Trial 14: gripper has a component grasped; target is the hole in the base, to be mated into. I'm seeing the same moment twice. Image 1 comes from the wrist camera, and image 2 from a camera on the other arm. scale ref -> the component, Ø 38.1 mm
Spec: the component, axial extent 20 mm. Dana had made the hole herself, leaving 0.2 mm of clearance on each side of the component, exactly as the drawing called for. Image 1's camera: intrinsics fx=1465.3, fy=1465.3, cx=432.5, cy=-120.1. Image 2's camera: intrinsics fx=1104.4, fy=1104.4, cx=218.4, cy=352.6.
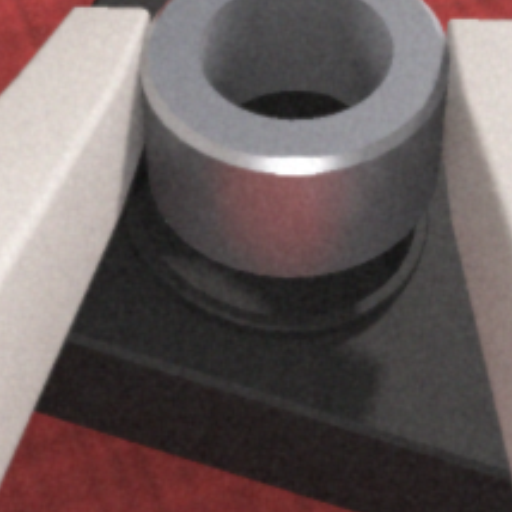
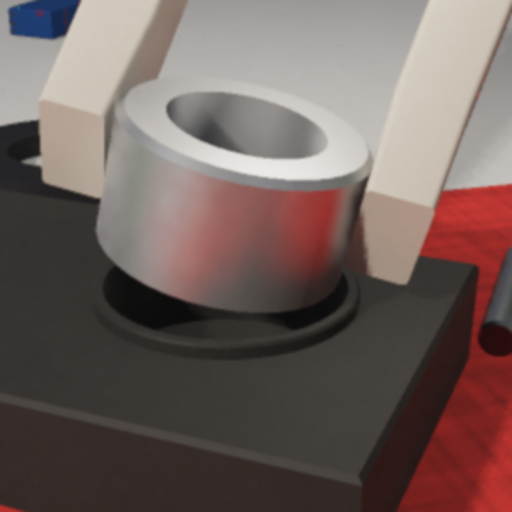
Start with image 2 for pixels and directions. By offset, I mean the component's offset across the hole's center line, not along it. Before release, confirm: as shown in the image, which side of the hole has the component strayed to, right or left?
Left
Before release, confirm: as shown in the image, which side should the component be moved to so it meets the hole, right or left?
Right
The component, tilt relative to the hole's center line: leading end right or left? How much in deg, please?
left, 12°
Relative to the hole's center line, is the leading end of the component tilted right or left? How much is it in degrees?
left, 12°
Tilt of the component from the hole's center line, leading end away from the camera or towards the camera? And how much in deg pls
away, 4°
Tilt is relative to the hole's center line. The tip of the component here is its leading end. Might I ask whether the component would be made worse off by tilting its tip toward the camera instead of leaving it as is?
No
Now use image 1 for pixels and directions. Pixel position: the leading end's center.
(295, 156)
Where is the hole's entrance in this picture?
(278, 189)
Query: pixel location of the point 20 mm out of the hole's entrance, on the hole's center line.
(312, 92)
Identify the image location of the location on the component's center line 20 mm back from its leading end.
(296, 48)
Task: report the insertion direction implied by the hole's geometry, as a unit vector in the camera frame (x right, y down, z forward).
[-0.28, 0.74, 0.61]
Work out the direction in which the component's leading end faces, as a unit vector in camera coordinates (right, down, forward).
[-0.07, 0.79, 0.62]
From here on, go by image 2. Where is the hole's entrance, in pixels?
(225, 283)
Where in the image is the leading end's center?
(219, 246)
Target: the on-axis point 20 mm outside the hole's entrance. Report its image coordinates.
(225, 160)
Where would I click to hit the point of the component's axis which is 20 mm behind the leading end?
(247, 124)
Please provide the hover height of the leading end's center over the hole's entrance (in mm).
6.5 mm
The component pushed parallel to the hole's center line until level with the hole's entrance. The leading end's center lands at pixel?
(219, 284)
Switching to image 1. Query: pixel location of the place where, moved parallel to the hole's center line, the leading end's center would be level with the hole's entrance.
(284, 186)
